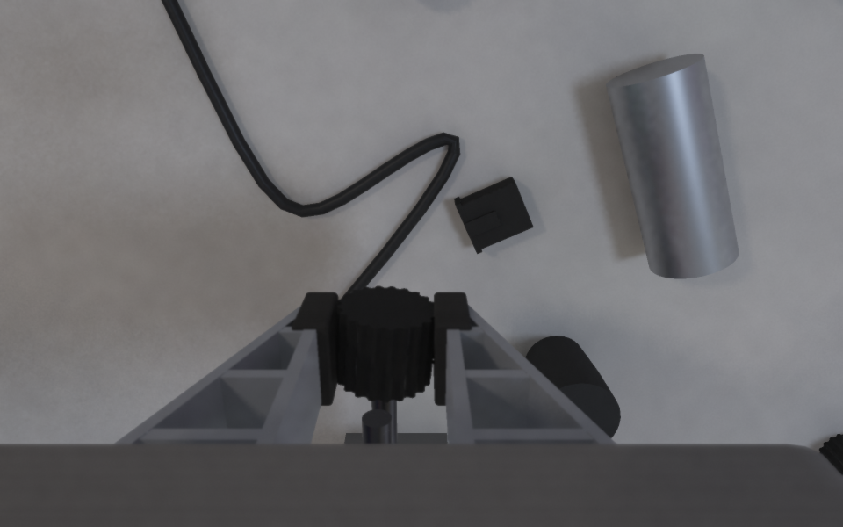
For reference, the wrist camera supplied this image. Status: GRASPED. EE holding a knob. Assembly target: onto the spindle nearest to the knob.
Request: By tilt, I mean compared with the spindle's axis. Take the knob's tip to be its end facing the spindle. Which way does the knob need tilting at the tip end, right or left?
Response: Right
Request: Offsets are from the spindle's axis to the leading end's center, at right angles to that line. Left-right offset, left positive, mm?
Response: -1.8 mm
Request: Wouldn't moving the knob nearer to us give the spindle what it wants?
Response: No
